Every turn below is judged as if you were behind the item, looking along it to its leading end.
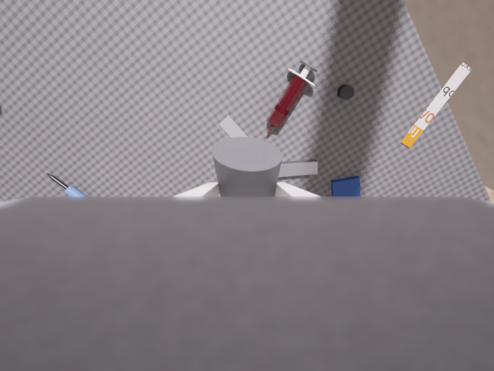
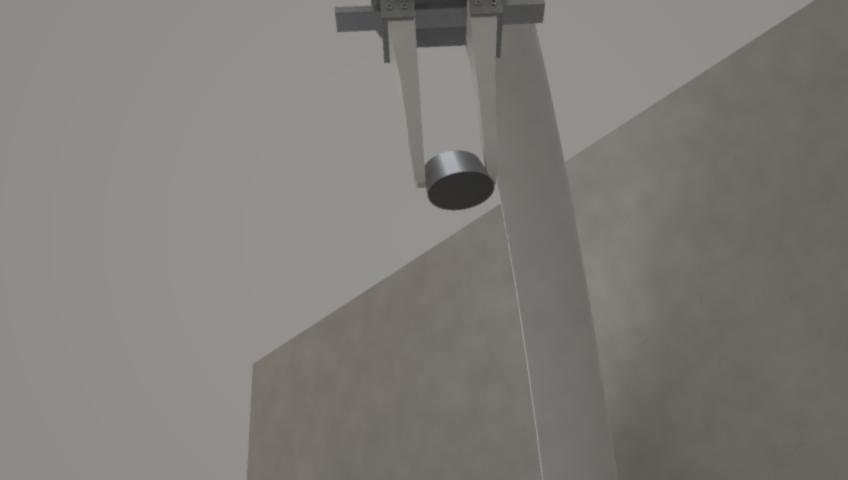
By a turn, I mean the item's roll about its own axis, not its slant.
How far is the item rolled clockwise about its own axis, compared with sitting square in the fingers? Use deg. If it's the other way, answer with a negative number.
8
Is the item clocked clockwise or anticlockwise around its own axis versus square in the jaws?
clockwise
